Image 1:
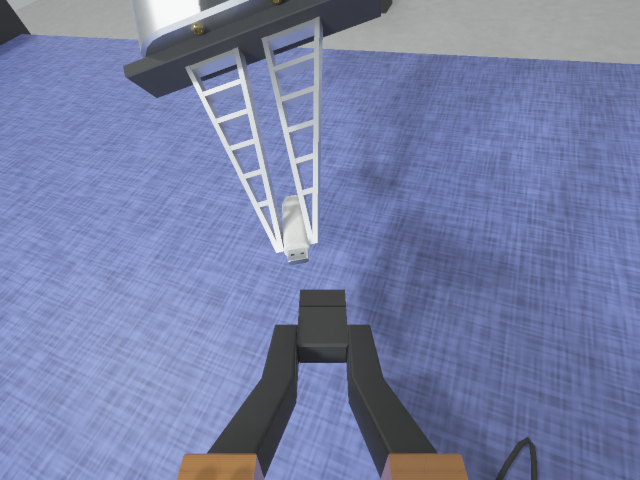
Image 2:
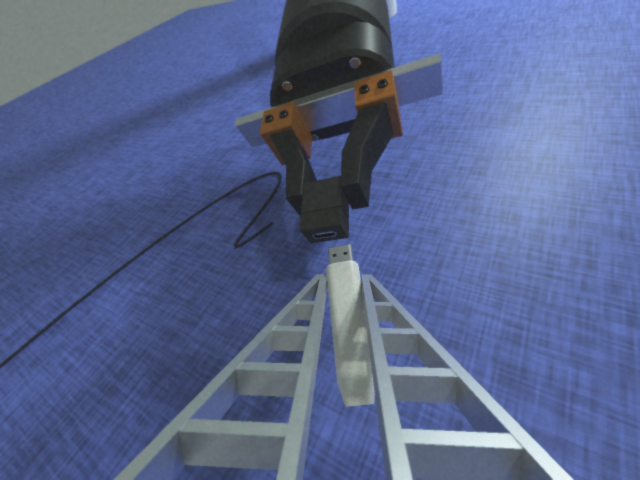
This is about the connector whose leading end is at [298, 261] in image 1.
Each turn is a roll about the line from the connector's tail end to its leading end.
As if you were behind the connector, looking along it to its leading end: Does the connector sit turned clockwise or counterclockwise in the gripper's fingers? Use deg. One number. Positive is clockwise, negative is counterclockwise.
-11
